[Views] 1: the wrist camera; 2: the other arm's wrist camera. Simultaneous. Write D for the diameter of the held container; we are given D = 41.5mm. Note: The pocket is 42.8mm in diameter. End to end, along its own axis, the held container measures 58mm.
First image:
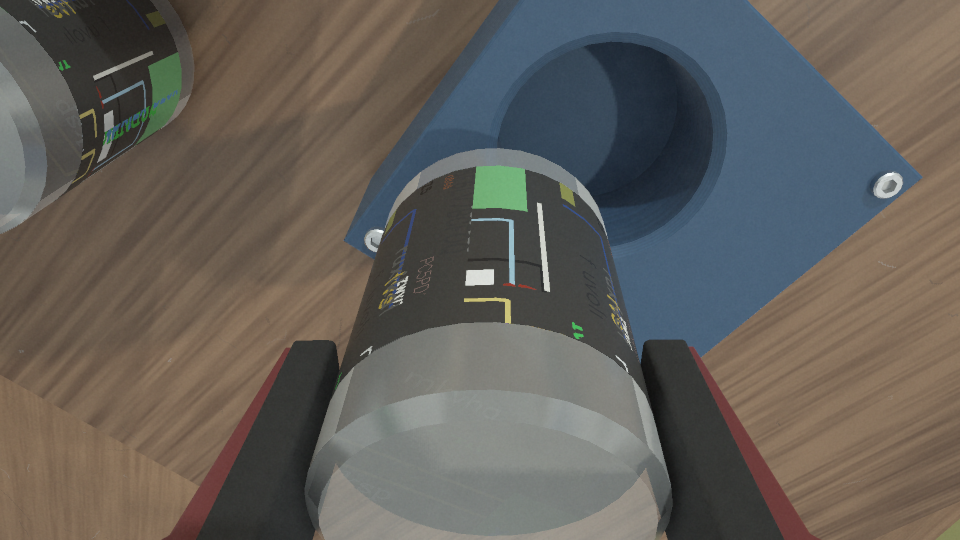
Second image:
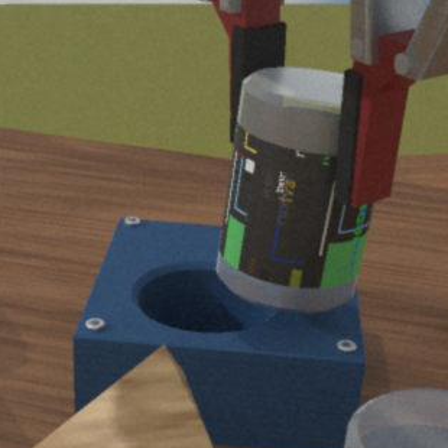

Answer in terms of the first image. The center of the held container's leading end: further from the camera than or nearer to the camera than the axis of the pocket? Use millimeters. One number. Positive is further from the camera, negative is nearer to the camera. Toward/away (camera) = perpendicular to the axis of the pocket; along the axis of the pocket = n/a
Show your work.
The first image: leading end at [495, 244], pocket at [605, 158]
The second image: leading end at [284, 282], pocket at [206, 294]
Let g be the gap along the axis, d the offset away from the first image's camera, and s the offset to the right in the first image
s ≈ -24.0 mm
In the first image it looks 6.0 mm out along the axis: 0.4 g + 0.89 d + 0.23 s = 6.0
In the second image it looks 5.0 mm out along the axis: 0.88 g + 0.35 d + 0.32 s = 5.0
Solving: g = 11.3 mm, d = 7.9 mm
So: 7.9

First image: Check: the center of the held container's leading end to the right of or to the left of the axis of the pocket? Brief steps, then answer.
Leading end at [495, 244], pocket at [605, 158]
Gap along the axis ≈ 11.3 mm
Pushed straight in, it lands at [494, 217]
Its miss has a component of 119.7 px to the left
Scale that way ≈ 4.99 px/mm
Offset = 119.7 / 4.99 = 24.0 mm
So: Left

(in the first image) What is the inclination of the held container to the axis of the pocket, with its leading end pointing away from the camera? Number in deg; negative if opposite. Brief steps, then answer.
Leading end at [495, 244]
50 mm back along its center line: [488, 467]
If it were straight, that would be at [496, 448]
The difference has a component of 19.4 px further from the camera
At about 5.83 px/mm, that's 19.4 / 5.83 = 3.3 mm
Its back end leans asin(3.3 / 50) = 4° that way, so its leading end points nearer to the camera
So: -4

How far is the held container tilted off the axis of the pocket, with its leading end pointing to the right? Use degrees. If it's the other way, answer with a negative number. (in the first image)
2
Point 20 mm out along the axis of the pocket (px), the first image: [624, 201]
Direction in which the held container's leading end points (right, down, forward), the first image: [0.02, -0.58, 0.82]
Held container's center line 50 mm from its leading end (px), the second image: [315, 117]
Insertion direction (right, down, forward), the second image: [-0.05, 0.85, 0.52]
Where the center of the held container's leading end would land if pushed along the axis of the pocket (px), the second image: [280, 315]
